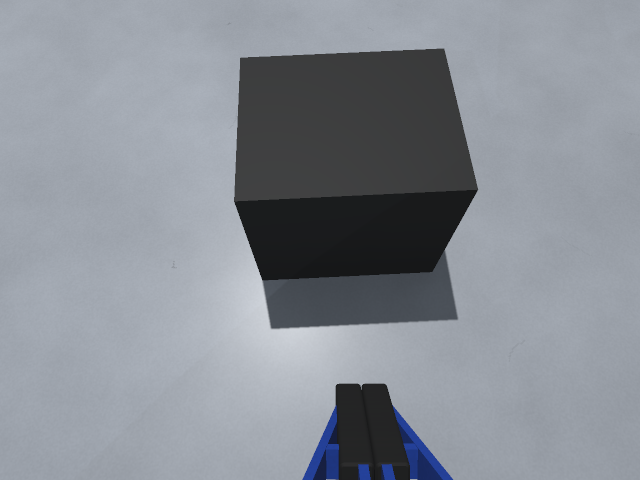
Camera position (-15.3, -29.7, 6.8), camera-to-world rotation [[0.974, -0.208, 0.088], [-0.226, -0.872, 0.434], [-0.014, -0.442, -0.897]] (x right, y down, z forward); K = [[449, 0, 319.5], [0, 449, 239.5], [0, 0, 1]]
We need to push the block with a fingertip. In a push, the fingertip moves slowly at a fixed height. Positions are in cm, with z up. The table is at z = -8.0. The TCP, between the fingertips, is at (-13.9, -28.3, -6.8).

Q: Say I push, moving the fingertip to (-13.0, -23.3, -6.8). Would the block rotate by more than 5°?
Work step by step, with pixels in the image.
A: The push goes from (361, 396) to (348, 236).
In the image, it goes mostly up.
The center of mass is at (345, 174). Projected to the push's height, it's at (343, 198).
The push's line passes through the center of mass.
Pushing up, through the center of mass, slides it with almost no turn.
Answer: No.
